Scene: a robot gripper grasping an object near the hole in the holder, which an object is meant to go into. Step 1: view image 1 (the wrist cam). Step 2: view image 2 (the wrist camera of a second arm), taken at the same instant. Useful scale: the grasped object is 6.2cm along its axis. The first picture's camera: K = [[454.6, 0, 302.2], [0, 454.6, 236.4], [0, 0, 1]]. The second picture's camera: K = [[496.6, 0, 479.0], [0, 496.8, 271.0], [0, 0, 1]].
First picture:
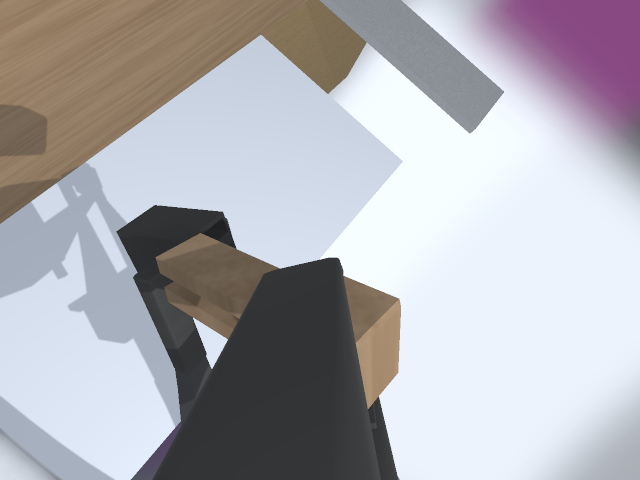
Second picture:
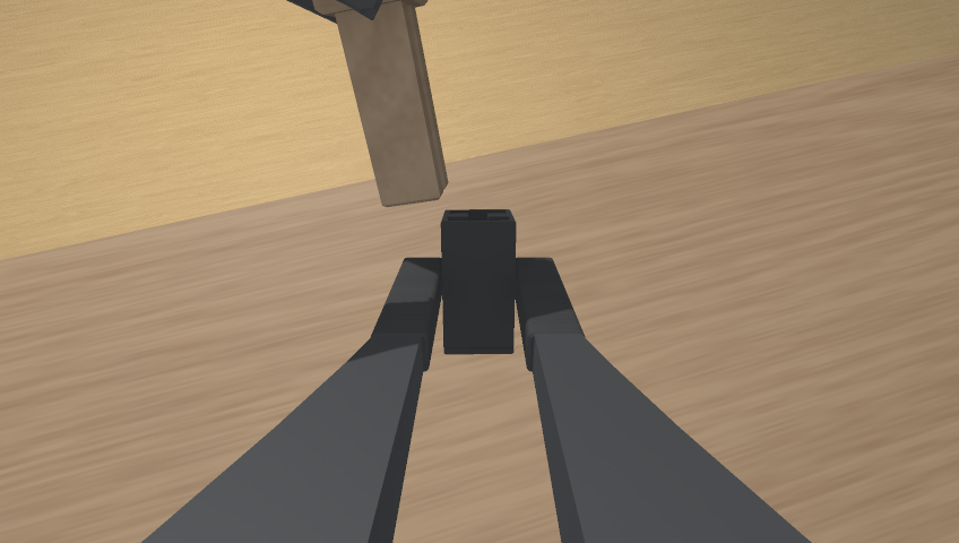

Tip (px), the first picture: [182, 266]
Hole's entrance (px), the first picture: [215, 250]
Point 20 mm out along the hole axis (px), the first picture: [266, 258]
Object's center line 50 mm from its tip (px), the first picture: [327, 343]
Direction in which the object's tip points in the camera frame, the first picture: [-0.76, -0.28, 0.59]
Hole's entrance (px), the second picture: [478, 214]
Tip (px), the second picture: [417, 196]
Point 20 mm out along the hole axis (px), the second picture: [477, 129]
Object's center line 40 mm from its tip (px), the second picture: [379, 22]
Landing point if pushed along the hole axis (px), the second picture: [417, 211]
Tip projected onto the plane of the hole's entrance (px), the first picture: [173, 264]
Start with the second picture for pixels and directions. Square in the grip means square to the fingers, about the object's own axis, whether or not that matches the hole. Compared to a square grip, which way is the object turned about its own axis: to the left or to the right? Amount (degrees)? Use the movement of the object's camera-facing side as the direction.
Left, 7°
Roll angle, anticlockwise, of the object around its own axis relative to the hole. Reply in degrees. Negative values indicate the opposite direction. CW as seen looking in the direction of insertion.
-6
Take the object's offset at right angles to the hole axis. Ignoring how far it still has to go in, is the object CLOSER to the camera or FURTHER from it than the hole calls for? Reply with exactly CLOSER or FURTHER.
FURTHER
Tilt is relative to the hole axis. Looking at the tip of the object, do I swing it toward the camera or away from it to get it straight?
Toward
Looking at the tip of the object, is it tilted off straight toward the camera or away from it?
Away
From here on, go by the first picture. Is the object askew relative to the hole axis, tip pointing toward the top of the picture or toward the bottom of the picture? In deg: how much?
Up, 11°
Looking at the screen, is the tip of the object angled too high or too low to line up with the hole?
Too high
